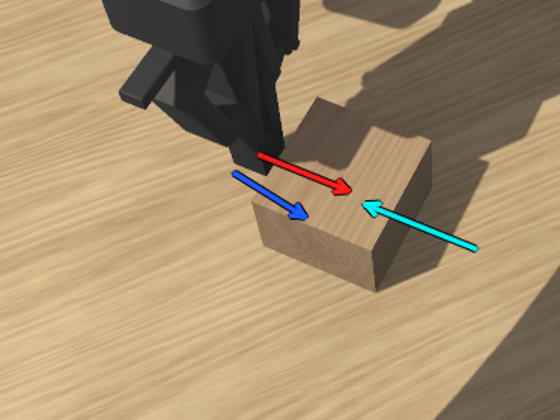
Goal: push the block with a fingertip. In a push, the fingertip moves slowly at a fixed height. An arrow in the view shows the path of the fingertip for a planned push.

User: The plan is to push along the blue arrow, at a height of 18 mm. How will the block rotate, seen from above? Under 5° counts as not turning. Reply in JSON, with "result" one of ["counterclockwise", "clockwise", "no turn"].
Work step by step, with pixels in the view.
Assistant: The push goes from [234, 173] to [304, 216].
In the view, it goes mostly right.
The center of mass is at [346, 194].
The push's line passes below the center of mass.
Pushing right, below the center of mass, turns it counterclockwise.
Answer: {"result": "counterclockwise"}
